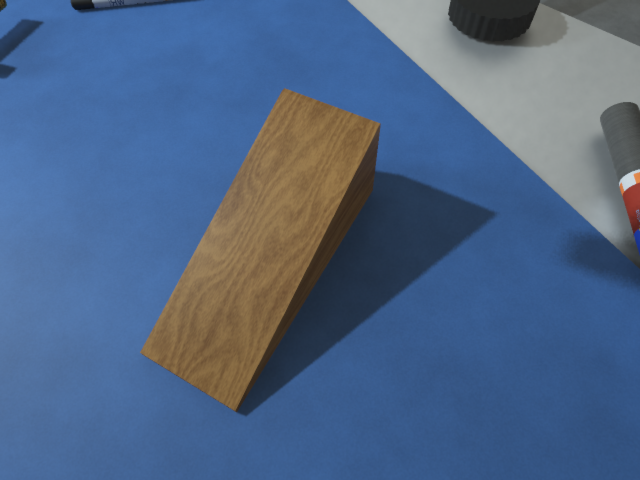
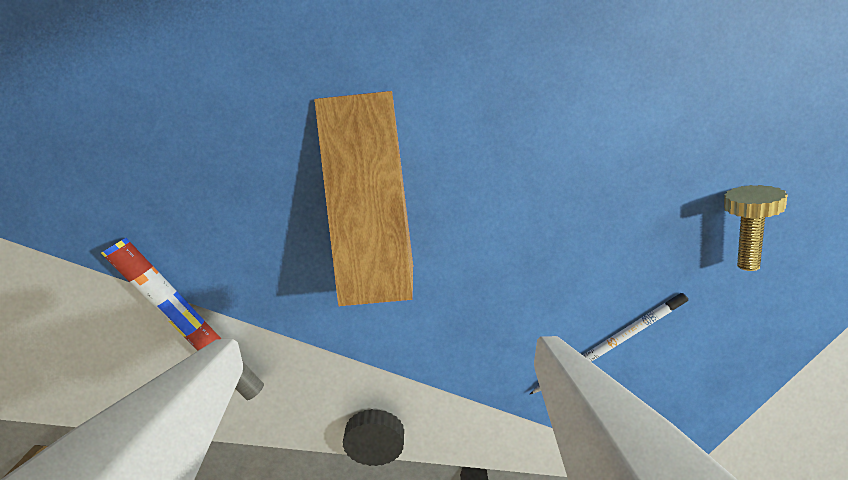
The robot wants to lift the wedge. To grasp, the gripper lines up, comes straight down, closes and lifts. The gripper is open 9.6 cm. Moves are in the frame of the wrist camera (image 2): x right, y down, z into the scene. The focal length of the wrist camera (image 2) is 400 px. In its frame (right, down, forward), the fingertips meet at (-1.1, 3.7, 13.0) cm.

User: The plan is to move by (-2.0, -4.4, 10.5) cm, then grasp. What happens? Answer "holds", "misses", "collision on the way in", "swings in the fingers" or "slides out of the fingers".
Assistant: holds

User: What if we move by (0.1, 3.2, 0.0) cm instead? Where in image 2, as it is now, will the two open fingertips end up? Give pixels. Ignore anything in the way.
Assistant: (243, 451) and (538, 447)

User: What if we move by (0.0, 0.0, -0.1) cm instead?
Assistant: (238, 355) and (536, 352)

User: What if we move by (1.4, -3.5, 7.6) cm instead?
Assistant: (336, 243) and (522, 242)

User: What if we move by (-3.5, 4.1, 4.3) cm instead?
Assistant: (205, 420) and (427, 418)

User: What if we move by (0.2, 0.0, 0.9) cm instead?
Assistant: (256, 346) and (533, 344)

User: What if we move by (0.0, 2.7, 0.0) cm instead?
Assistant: (240, 438) and (535, 434)

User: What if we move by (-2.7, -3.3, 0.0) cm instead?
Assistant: (155, 253) and (451, 251)
